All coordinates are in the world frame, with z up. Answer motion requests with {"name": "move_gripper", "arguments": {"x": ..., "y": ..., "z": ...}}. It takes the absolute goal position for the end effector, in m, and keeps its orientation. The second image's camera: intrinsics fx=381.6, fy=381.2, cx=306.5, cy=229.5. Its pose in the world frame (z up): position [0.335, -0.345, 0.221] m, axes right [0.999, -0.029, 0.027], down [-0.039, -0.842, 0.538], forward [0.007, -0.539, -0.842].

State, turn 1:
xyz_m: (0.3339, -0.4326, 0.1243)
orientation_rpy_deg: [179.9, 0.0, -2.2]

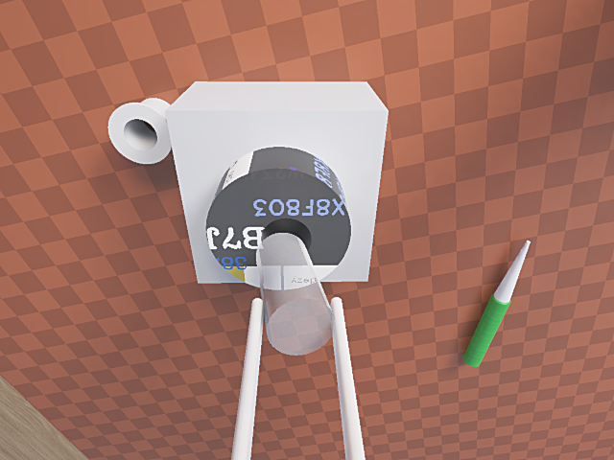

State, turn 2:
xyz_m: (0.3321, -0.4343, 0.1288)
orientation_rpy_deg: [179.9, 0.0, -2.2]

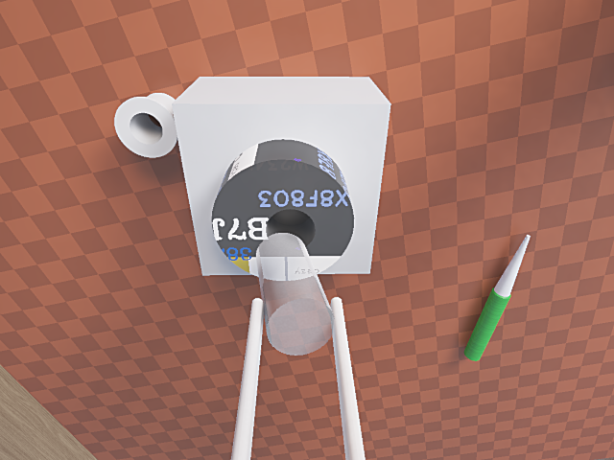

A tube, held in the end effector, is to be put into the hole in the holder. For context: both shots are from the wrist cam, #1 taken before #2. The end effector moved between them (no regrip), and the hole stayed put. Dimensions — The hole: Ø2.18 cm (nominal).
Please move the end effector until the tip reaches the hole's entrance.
{"name": "move_gripper", "arguments": {"x": 0.3361, "y": -0.4308, "z": 0.1162}}
